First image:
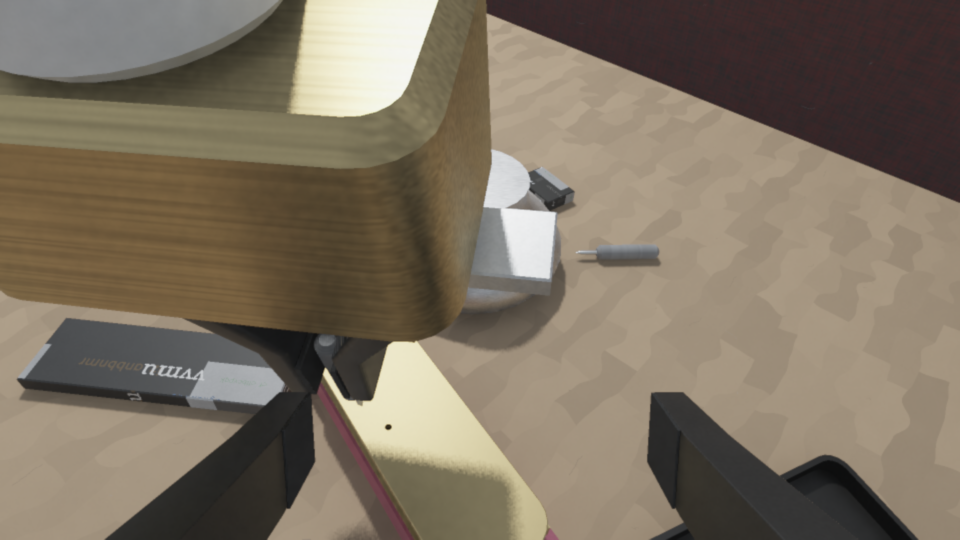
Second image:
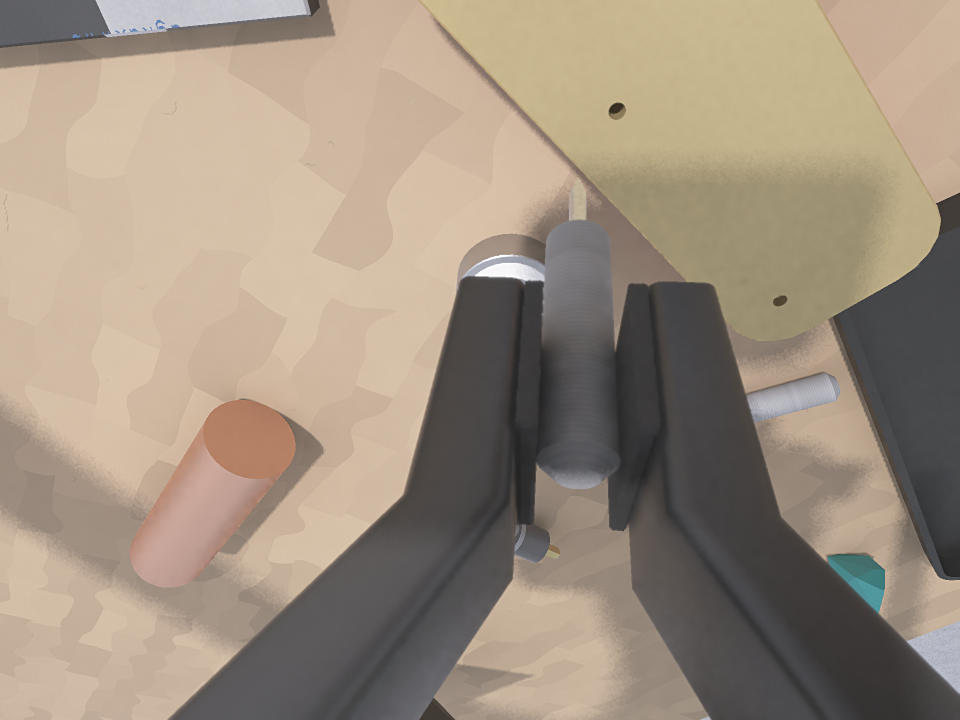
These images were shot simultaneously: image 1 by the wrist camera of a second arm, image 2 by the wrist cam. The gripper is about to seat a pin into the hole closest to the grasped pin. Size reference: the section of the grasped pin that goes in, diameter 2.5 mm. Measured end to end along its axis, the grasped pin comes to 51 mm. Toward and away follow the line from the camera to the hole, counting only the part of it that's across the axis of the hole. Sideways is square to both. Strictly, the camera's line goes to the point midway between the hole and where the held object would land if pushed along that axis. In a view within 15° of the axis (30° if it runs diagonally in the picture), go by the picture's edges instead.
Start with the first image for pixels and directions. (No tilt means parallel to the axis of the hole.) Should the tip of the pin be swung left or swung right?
It should be swung left.

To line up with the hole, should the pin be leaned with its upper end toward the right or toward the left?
Its upper end should be leaned toward the right.

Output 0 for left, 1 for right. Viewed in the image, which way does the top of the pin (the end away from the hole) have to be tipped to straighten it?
1

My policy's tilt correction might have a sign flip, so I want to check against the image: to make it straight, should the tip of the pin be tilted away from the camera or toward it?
The tip should be tilted toward the camera.

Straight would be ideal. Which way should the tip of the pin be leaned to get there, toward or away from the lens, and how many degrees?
Toward the lens, 8°

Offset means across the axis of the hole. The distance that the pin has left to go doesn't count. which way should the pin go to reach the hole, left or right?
right

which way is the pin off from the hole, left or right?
left

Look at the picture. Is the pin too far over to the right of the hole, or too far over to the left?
left
